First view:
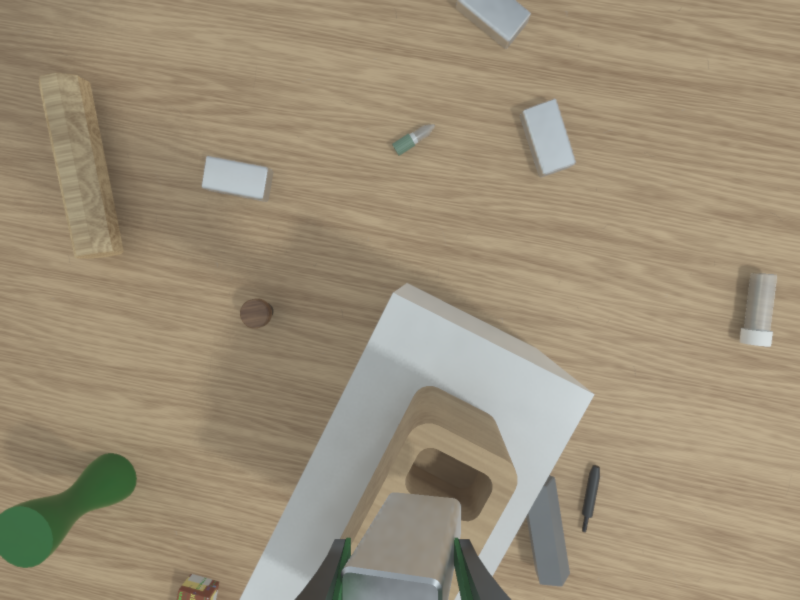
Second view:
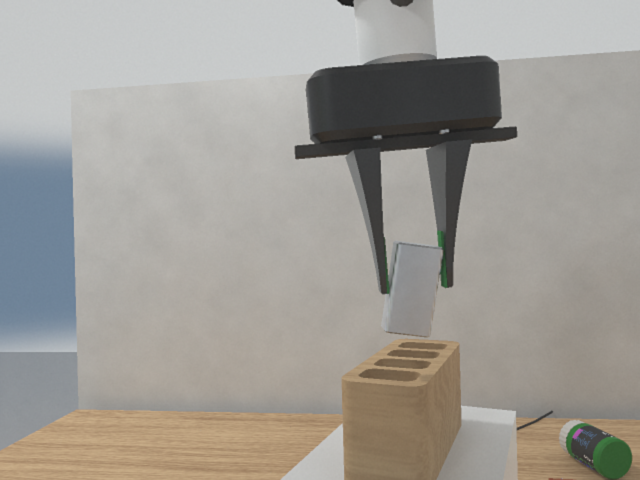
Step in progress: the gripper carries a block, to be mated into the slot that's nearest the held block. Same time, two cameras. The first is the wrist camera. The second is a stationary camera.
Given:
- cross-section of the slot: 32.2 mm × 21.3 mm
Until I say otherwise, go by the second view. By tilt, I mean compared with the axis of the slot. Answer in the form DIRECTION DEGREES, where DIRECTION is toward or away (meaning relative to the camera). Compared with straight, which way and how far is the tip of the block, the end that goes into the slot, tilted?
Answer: away 3

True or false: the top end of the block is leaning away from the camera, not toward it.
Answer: False

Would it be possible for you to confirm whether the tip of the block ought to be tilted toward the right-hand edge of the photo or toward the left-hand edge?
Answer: It ought to be tilted toward the right-hand edge.

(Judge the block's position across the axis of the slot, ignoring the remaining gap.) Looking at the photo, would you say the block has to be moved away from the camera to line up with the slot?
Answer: No

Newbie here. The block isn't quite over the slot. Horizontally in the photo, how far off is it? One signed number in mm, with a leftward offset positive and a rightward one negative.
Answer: -9.1 mm
